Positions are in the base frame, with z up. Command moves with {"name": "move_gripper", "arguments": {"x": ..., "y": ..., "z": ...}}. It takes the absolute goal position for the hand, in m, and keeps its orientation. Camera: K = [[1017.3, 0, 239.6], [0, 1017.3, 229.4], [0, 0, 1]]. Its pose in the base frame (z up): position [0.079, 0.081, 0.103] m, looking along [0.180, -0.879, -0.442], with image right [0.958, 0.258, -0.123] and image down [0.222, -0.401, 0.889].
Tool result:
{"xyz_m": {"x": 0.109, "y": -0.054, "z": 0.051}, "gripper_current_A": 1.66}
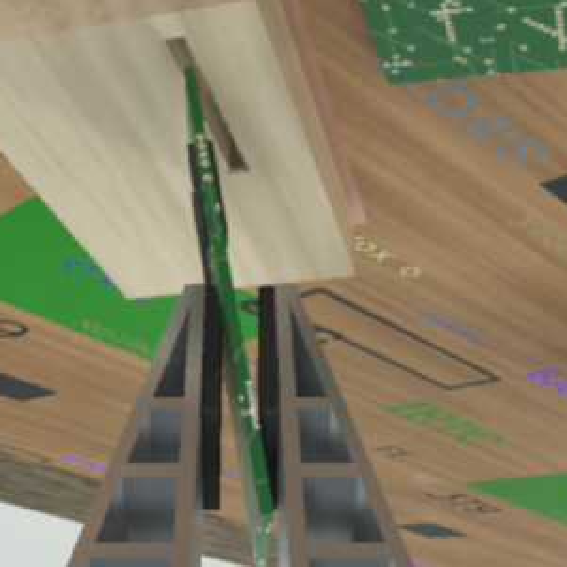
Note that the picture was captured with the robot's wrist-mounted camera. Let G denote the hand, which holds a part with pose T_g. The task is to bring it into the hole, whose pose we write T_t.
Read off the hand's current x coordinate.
0.109 m
